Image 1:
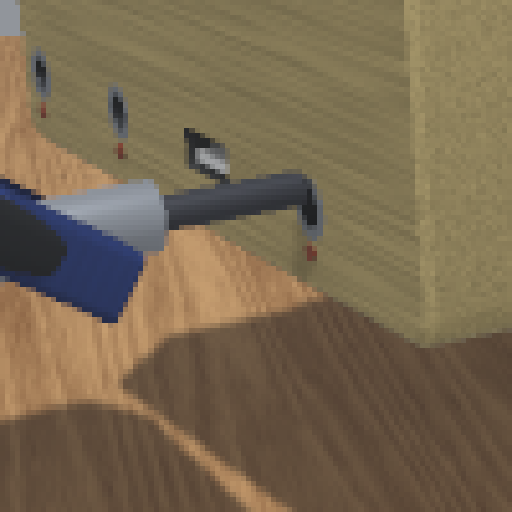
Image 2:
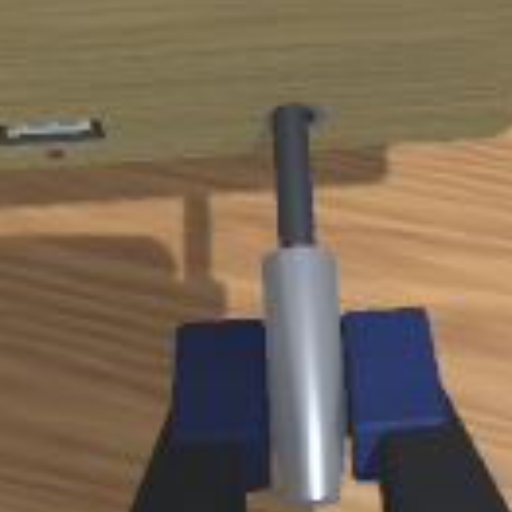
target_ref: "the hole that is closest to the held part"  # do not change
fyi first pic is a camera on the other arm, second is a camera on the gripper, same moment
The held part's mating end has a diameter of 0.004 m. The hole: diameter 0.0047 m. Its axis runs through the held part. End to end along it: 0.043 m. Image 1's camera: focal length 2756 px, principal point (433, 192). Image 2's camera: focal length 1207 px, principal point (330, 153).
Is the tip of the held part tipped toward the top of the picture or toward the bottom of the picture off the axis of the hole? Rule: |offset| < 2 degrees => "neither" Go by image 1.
neither
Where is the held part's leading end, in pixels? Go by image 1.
(304, 187)
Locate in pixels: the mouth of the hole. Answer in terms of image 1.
(309, 207)
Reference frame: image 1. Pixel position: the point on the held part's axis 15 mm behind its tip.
(178, 211)
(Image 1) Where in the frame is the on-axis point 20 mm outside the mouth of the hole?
(141, 240)
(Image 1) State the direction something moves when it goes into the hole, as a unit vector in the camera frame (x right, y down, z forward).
[0.88, -0.17, 0.44]
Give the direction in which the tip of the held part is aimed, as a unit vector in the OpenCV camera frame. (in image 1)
[0.88, -0.17, 0.44]
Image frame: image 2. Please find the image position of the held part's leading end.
(288, 109)
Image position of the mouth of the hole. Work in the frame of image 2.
(295, 117)
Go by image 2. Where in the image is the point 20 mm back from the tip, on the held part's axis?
(299, 277)
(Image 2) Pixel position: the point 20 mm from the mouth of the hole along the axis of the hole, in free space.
(306, 282)
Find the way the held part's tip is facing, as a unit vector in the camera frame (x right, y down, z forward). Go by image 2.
[-0.07, -0.90, 0.42]
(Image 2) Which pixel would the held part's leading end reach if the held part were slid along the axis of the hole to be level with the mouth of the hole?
(288, 108)
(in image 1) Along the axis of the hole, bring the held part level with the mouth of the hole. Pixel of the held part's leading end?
(305, 186)
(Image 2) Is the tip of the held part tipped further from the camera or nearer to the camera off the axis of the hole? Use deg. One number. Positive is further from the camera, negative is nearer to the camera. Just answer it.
0
